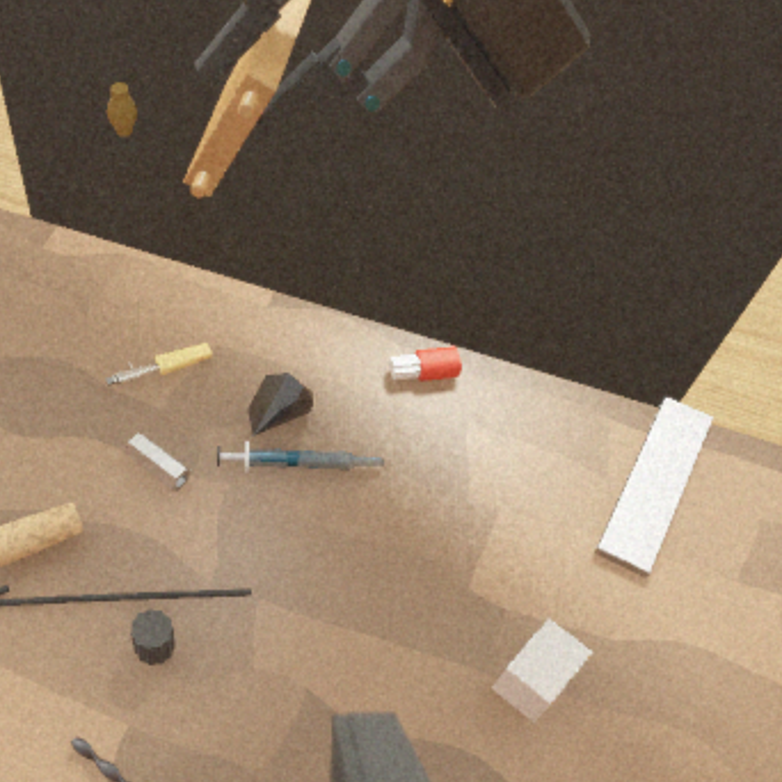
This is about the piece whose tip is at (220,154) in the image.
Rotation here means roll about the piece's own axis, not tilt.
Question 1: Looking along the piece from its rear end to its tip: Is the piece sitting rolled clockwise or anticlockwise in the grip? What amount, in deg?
clockwise, 19 deg
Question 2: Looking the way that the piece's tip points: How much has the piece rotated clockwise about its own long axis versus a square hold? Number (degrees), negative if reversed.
19
